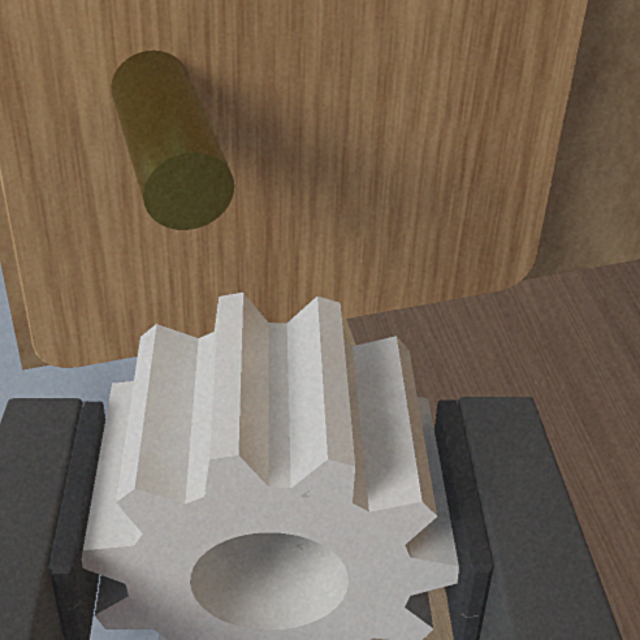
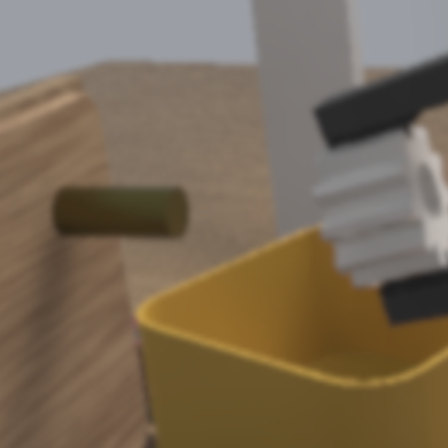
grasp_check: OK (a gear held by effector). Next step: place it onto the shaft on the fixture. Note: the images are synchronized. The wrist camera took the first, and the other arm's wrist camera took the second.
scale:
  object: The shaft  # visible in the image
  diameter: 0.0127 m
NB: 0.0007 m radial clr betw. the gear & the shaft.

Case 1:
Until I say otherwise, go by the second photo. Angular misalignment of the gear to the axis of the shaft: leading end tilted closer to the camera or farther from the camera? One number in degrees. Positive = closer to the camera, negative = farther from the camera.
-3
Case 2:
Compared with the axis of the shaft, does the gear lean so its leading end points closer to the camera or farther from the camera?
farther
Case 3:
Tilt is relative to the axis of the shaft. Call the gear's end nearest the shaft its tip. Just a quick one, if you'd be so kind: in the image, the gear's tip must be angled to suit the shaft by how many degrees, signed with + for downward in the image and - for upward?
-15°
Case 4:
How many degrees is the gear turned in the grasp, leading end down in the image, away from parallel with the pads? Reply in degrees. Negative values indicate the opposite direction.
0
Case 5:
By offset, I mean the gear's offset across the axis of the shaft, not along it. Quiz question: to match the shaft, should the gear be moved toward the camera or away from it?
Away from it
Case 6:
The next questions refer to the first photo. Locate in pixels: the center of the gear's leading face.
(268,415)
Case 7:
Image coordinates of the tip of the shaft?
(189,192)
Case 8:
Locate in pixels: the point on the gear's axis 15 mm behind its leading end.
(269,531)
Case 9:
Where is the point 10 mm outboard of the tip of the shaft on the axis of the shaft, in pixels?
(204,234)
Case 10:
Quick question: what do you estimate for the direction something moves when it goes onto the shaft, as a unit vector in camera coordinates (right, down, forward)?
[-0.26, -0.59, 0.77]
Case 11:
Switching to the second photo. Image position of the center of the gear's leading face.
(344,215)
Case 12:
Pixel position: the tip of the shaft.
(178,212)
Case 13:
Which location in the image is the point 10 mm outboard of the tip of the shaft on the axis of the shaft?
(216,213)
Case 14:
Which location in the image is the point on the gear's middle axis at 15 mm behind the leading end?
(406,199)
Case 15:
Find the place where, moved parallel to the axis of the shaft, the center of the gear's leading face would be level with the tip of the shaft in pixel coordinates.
(176,213)
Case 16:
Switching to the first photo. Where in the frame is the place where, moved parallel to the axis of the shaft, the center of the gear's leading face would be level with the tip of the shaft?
(189,196)
